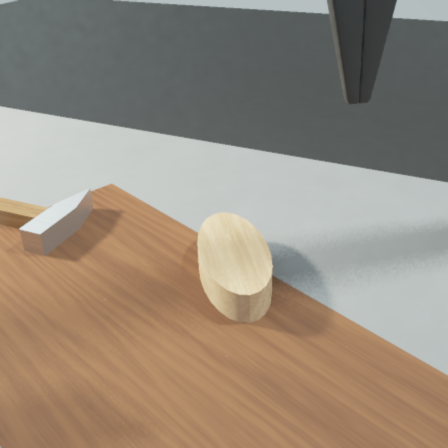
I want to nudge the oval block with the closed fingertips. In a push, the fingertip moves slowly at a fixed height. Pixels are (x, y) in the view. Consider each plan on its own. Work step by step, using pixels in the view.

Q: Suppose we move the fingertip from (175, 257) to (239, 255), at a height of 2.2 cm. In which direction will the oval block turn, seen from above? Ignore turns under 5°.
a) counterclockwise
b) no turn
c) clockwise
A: Center of mass: (233, 262)
The line of the push goes through the center of mass.
That leaves almost no lever to turn it.
Answer: b

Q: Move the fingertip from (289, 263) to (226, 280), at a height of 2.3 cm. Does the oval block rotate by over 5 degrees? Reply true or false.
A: Center of mass: (233, 262)
Looking along the push, its line passes 3.3 cm left of the center of mass.
Pushing on the left turns it clockwise.
Answer: true

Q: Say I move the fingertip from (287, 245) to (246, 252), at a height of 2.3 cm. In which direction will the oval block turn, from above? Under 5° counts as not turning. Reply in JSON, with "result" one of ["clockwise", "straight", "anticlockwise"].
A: Center of mass: (233, 262)
The line of the push goes through the center of mass.
That leaves almost no lever to turn it.
Answer: {"result": "straight"}
